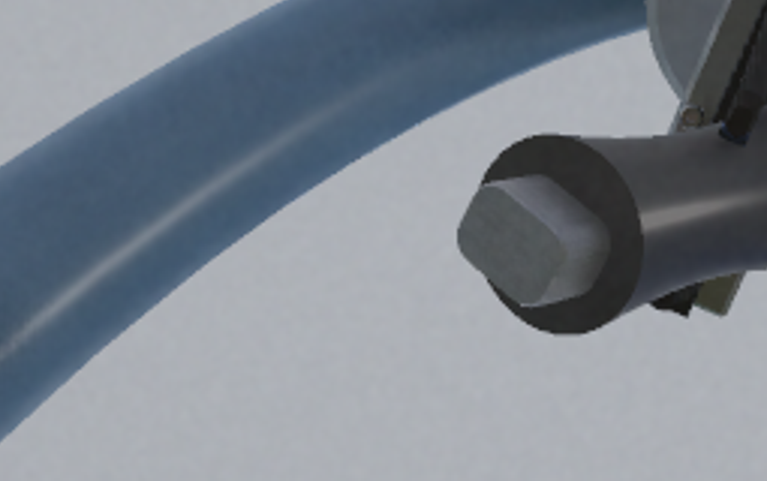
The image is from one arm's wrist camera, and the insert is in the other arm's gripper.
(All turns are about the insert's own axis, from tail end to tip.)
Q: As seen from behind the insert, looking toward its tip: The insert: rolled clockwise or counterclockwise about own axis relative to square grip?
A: counterclockwise

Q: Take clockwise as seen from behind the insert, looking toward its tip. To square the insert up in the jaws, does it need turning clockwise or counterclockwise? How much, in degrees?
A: clockwise, 6 degrees
